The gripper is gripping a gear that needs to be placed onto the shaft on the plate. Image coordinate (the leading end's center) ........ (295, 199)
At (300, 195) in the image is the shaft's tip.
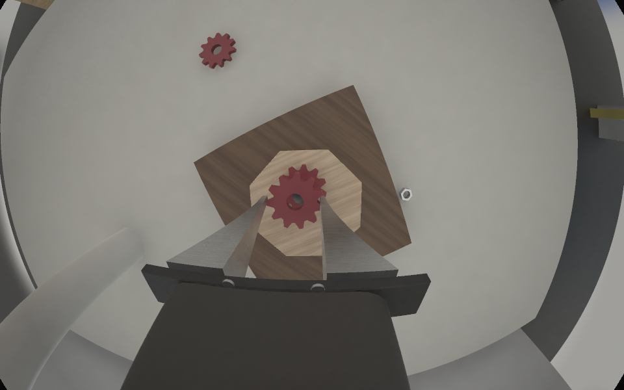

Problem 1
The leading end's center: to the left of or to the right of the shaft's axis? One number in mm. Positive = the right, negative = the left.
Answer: -4
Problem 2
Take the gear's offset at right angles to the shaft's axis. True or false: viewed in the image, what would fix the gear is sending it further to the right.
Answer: True
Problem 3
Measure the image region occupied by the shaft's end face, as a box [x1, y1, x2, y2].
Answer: [292, 187, 308, 203]
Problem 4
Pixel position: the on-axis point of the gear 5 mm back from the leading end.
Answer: (295, 201)
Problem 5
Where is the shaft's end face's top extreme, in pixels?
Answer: (300, 187)
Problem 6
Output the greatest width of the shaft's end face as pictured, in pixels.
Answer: 16 px
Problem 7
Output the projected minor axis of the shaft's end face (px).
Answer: 16 px
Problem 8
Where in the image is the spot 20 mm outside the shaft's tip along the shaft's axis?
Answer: (299, 202)
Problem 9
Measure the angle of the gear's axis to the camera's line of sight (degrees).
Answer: 15.6°
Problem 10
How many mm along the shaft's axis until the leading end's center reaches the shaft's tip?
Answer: Unclear from nearly end-on: probably 0 to 5 mm. A look from the side would settle it.
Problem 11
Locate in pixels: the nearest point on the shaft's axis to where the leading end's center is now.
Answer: (300, 196)
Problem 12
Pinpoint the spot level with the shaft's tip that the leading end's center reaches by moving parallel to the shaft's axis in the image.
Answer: (295, 199)
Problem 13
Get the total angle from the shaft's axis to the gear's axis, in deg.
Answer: 0.0°
